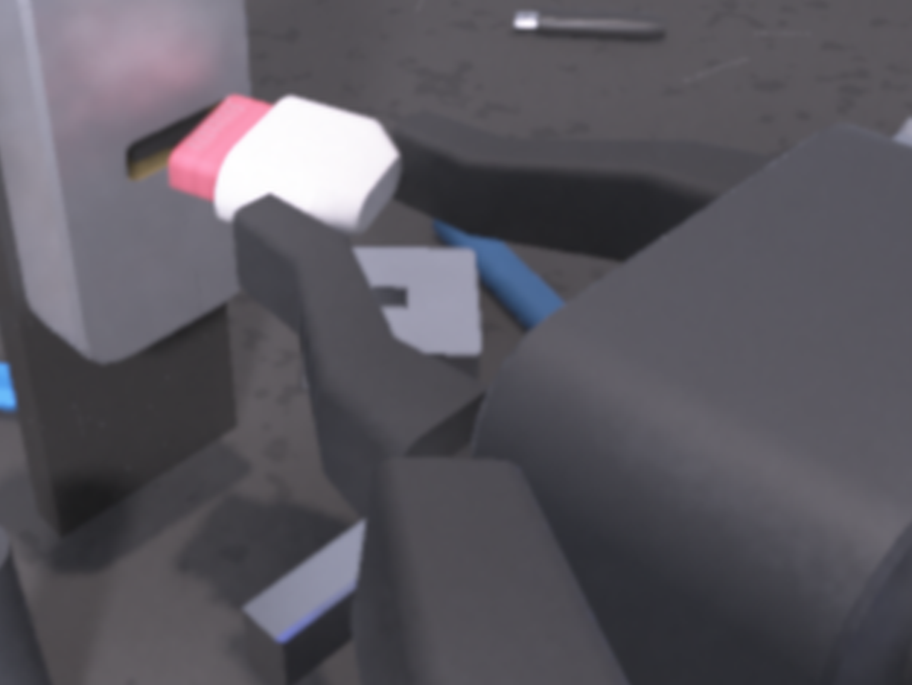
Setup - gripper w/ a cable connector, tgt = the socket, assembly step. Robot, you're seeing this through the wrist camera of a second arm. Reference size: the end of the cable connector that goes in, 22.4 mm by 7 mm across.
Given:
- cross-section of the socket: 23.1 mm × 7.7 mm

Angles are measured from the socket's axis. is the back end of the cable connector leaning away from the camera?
yes
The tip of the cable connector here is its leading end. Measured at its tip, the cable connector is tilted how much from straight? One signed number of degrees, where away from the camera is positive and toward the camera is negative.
-19°
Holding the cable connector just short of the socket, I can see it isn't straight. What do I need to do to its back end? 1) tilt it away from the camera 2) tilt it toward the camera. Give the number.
2
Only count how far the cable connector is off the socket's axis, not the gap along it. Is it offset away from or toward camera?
Toward
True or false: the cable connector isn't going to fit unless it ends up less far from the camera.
False
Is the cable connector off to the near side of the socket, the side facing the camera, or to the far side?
near
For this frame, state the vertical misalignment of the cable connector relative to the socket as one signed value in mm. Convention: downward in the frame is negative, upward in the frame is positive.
+2 mm
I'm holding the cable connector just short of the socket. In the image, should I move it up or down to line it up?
down
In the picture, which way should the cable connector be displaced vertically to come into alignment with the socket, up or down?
Down
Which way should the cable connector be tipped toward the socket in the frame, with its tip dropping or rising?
rising
